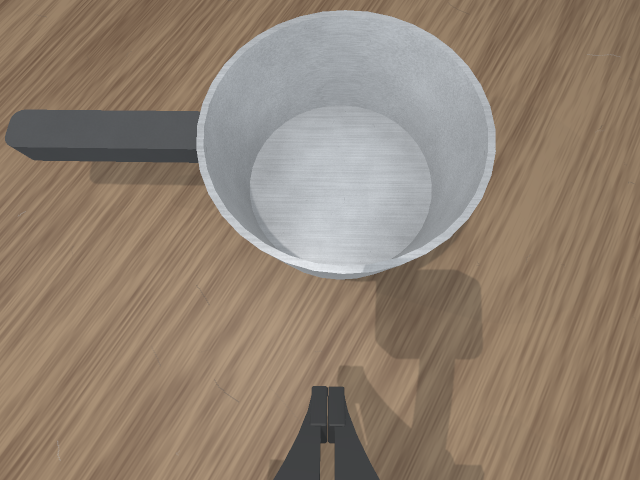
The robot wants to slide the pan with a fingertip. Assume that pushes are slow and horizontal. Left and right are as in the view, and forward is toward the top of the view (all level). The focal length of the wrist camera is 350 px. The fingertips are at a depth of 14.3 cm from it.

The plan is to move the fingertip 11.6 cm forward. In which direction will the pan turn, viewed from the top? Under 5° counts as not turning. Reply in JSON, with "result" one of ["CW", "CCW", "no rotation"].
{"result": "no rotation"}

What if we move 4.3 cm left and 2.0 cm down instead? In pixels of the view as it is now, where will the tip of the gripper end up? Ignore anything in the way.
(235, 387)

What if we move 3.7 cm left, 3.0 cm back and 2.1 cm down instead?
(244, 461)
